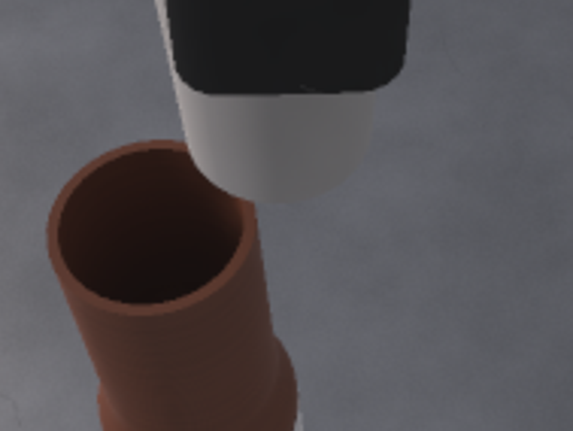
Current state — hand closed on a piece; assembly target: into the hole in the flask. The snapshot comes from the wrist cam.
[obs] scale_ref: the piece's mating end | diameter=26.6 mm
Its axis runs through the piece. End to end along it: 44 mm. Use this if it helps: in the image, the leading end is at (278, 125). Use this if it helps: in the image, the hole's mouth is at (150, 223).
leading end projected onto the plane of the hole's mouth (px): (286, 195)
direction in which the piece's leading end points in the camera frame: [0.05, 0.51, 0.86]
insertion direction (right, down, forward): [0.09, 0.54, 0.84]

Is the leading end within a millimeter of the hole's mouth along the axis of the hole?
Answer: no
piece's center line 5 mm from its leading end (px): (277, 103)
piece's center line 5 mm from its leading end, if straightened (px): (276, 102)
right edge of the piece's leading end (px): (369, 110)
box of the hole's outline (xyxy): [57, 148, 243, 304]

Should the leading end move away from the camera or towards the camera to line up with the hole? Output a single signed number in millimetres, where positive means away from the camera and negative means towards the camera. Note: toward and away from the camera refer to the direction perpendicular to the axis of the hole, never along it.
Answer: -0.4
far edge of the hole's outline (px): (139, 150)
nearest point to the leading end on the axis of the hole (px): (132, 155)
